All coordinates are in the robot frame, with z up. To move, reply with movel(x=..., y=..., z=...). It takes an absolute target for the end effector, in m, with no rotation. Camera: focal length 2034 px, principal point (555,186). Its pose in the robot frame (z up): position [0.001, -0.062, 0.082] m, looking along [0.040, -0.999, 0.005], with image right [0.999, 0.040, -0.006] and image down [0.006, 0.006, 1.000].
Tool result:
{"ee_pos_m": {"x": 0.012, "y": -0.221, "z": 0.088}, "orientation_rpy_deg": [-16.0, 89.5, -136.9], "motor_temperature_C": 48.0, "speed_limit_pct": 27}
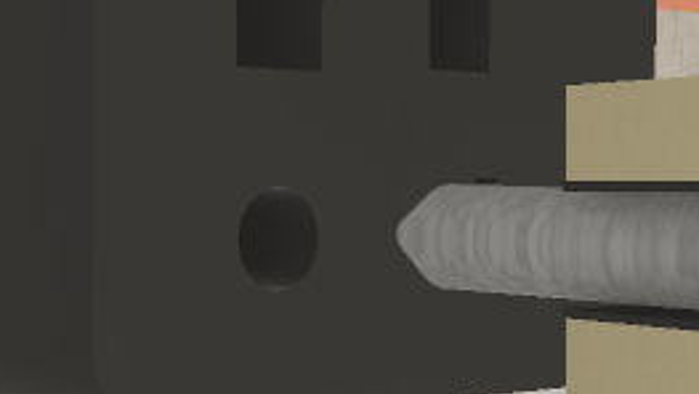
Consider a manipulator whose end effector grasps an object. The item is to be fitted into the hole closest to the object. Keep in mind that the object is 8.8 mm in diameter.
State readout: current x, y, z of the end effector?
{"x": 0.012, "y": -0.221, "z": 0.088}

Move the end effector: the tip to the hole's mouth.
movel(x=-0.001, y=-0.244, z=0.089)
